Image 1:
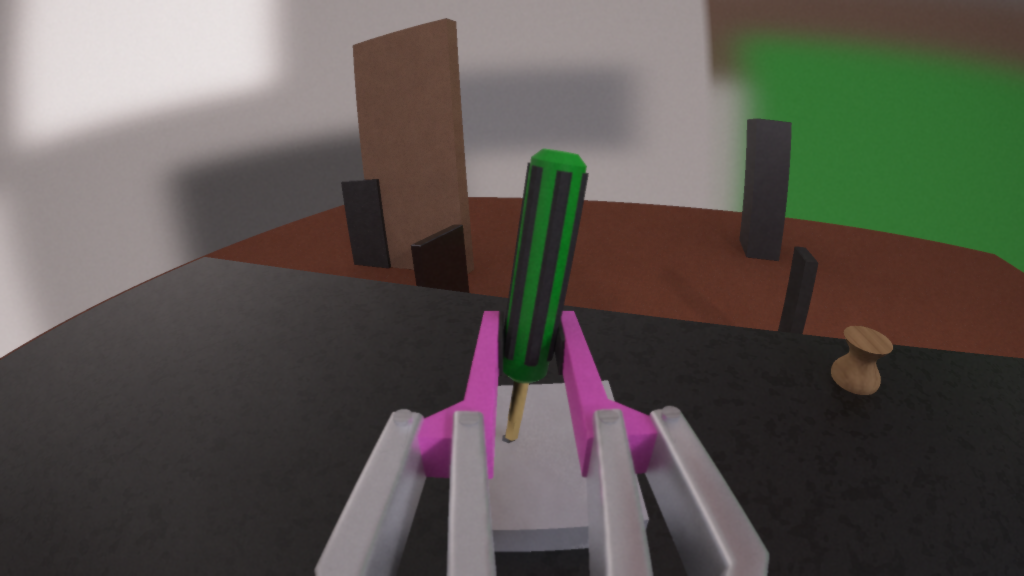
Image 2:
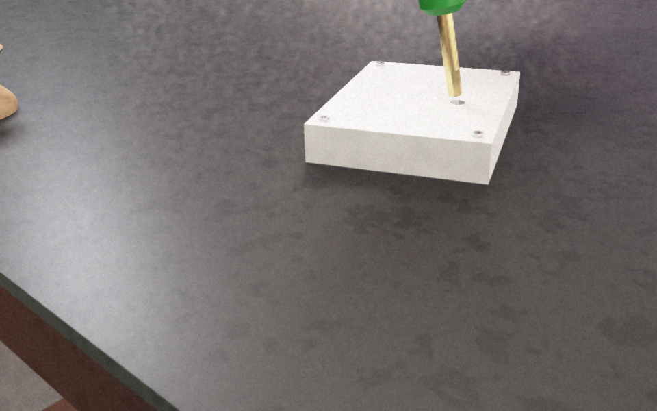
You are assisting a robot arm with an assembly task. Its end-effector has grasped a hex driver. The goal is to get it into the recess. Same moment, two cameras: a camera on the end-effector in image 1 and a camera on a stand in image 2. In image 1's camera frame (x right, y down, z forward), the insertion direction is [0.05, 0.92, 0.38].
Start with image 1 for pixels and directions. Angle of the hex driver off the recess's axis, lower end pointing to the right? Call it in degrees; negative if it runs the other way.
-11

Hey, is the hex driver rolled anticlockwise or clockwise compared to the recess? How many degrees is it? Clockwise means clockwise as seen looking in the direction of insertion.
Anticlockwise, 1°

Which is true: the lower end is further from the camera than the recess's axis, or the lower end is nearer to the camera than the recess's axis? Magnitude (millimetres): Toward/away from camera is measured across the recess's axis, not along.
Nearer, 2 mm
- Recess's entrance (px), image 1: (508, 438)
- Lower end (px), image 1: (511, 436)
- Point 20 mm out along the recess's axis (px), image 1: (505, 400)
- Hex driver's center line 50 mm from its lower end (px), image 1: (530, 329)
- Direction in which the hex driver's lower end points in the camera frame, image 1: [-0.13, 0.92, 0.38]
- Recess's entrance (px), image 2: (457, 102)
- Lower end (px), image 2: (455, 95)
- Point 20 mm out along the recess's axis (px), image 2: (460, 50)
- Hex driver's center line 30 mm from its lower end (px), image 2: (444, 15)
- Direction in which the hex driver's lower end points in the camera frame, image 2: [0.20, 0.90, 0.39]
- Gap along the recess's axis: 2 mm
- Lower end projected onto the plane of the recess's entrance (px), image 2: (455, 100)
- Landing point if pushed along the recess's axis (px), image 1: (511, 440)

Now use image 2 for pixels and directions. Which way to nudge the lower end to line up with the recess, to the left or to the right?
Right

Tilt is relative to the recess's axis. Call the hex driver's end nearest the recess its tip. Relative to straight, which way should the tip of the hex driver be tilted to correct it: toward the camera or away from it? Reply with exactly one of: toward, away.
away
